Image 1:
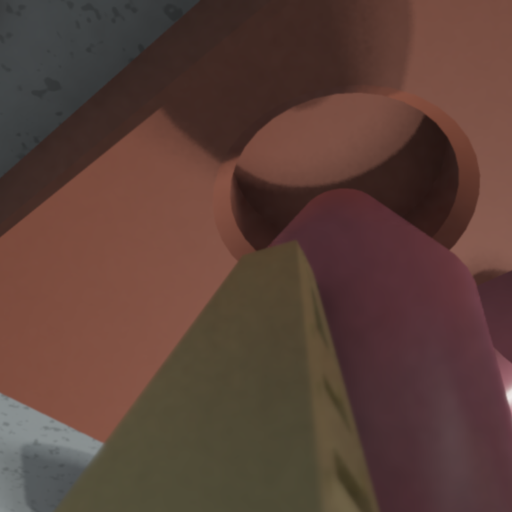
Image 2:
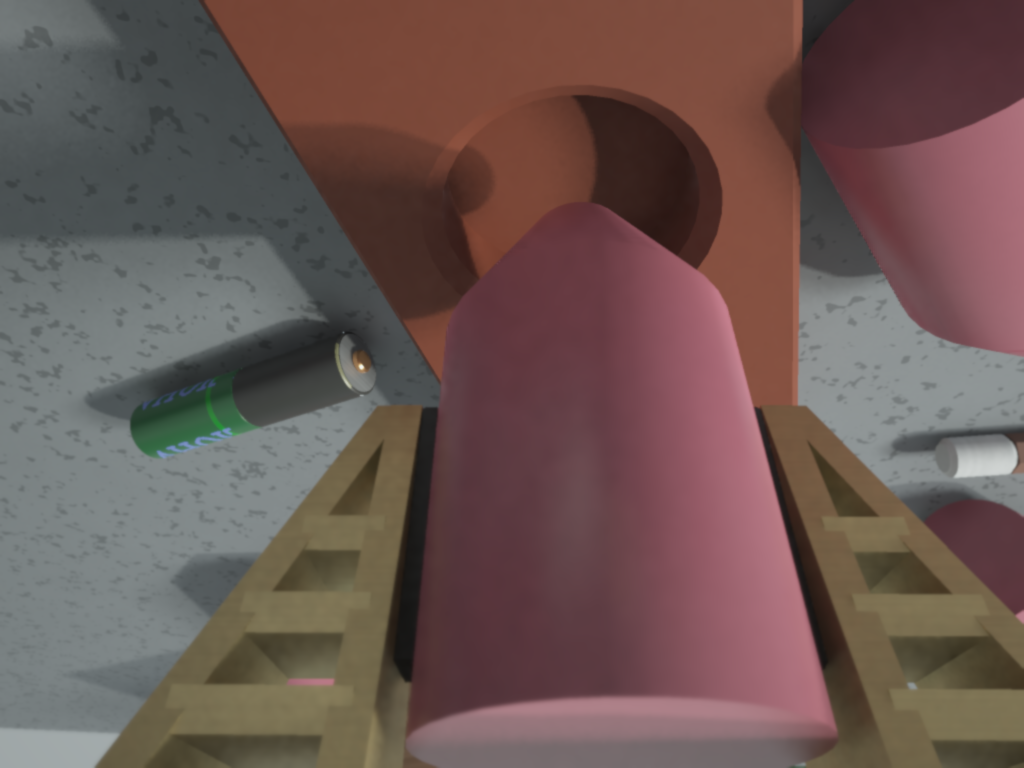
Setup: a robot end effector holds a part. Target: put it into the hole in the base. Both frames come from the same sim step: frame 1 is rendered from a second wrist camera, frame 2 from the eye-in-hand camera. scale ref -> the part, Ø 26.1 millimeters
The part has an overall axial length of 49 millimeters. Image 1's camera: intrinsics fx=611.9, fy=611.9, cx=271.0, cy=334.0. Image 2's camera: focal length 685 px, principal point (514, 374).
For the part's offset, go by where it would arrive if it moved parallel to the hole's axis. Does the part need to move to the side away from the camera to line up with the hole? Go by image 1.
No
